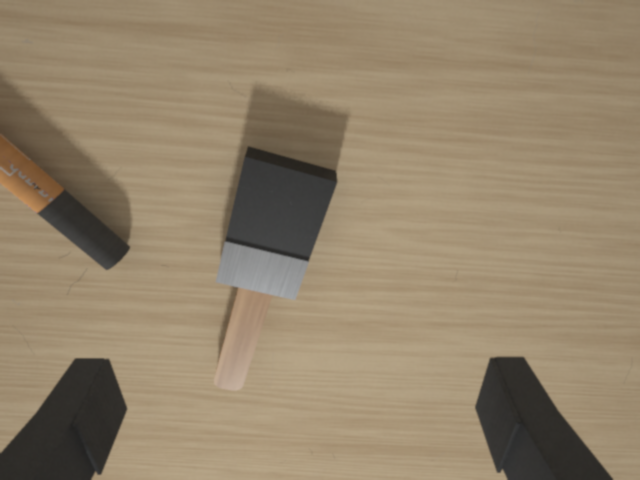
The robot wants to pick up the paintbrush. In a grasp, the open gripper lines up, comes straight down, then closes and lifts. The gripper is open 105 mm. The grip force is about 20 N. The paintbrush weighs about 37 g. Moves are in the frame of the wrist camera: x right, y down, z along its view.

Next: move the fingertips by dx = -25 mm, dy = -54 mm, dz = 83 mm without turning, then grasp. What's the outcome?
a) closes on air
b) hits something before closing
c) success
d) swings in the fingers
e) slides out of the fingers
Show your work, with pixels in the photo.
Open fingertips: (144, 213) and (367, 213)
Their height above the table: 8 mm
Way in: clear.
The fingers overlap it by 4 mm from their tips.
Width at the pads: 47 mm
Once gripped, the pads press on it about 10° from head-on.
Weight: about 37 g
Center of mass: (259, 274), 40 mm horizontally from the middle of where it's gripped
The pads can hold that.
Answer: c

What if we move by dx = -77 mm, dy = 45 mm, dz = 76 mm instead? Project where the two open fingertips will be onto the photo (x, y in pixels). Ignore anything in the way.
(24, 430) and (255, 429)

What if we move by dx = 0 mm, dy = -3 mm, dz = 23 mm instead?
(149, 353) and (457, 352)

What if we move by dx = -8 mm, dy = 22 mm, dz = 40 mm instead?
(144, 408) and (423, 407)

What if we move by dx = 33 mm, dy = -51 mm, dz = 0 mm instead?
(231, 207) and (593, 207)

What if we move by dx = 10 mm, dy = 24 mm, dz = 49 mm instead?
(197, 405) and (462, 404)
